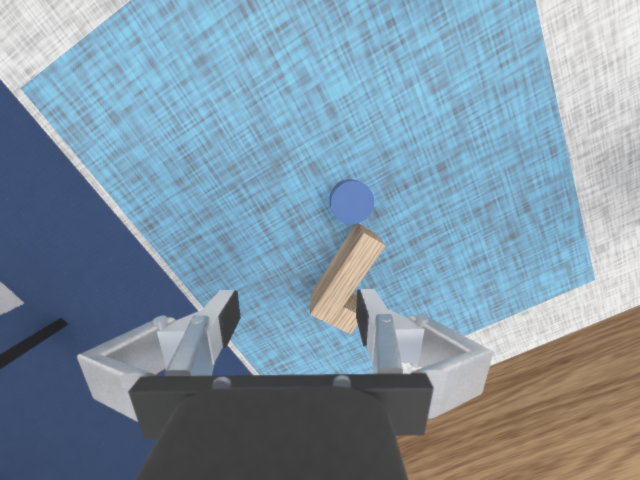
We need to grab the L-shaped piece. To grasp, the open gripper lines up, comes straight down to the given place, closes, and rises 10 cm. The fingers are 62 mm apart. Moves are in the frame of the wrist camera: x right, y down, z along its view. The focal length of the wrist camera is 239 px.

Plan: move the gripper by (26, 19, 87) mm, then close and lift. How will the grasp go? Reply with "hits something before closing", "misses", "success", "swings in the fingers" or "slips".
success
